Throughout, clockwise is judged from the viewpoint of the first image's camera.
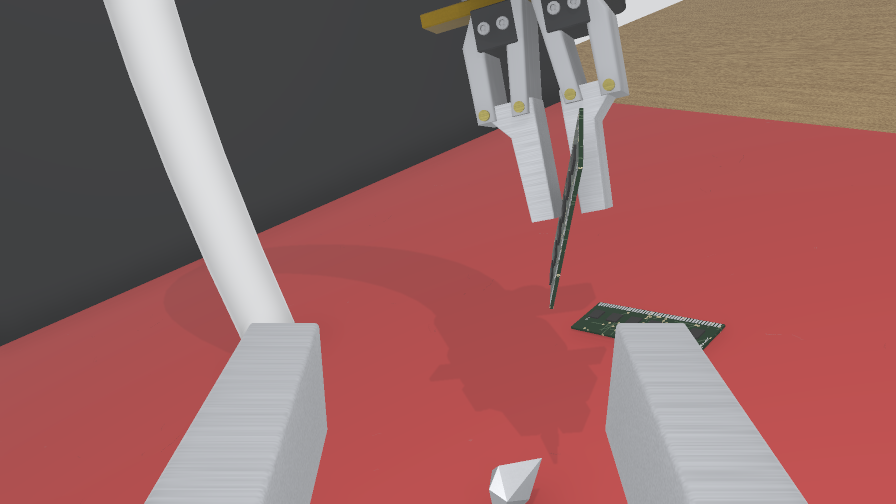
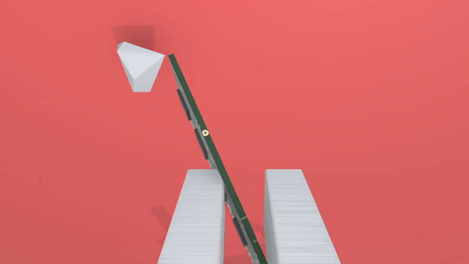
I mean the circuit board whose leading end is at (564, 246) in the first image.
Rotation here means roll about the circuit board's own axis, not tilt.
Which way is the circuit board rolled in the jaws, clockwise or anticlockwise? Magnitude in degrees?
Clockwise, 24°
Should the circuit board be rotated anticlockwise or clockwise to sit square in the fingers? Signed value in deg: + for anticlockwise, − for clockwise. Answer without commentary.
24
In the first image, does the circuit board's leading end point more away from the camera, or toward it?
Toward
